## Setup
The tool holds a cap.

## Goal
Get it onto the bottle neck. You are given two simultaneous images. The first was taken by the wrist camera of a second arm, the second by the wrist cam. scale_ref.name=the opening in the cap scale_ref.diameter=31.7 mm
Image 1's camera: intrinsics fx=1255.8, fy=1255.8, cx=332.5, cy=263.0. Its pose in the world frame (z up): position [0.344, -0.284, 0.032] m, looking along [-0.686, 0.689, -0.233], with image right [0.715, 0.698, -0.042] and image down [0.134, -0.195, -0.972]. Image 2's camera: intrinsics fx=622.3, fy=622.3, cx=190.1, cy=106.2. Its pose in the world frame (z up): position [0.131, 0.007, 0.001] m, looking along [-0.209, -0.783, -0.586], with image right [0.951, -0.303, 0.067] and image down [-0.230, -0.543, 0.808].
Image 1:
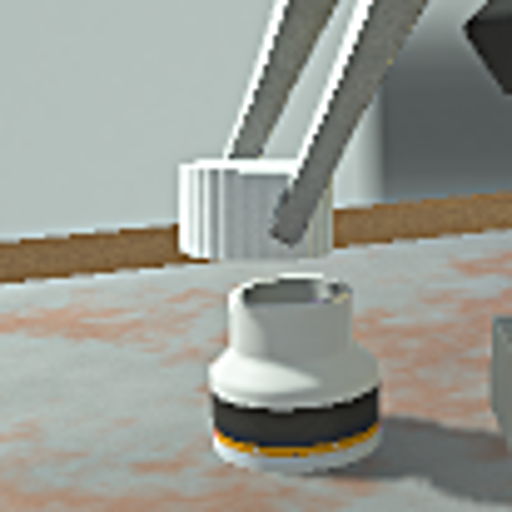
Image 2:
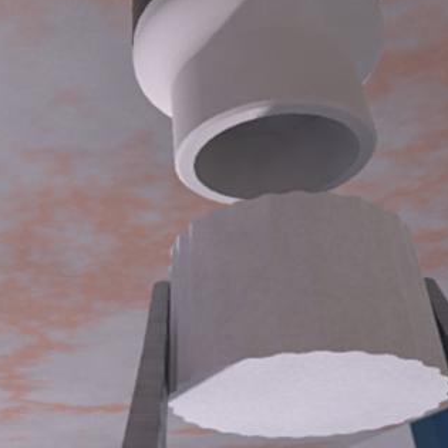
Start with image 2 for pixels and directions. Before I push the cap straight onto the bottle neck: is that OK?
Not yet. Tilt the cap's rear end 2.4° to the right and 5.8° away from the viewer, pivoting on its leading end. Move the cap 9.2 mm toward the viewer. Then slide it straight on.
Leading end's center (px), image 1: (257, 251)
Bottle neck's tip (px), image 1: (290, 290)
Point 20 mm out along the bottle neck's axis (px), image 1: (286, 212)
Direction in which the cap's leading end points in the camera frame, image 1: [-0.01, 0.99, 0.14]
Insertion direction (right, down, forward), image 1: [0.04, 0.97, 0.23]
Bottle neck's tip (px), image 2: (276, 161)
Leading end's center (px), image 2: (289, 257)
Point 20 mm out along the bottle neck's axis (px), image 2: (298, 289)
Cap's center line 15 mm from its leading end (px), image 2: (301, 356)
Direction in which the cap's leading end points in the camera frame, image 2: [-0.01, -0.75, 0.66]
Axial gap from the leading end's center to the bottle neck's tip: 11.8 mm
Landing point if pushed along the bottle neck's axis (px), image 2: (278, 189)
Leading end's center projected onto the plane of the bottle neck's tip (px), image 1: (259, 297)
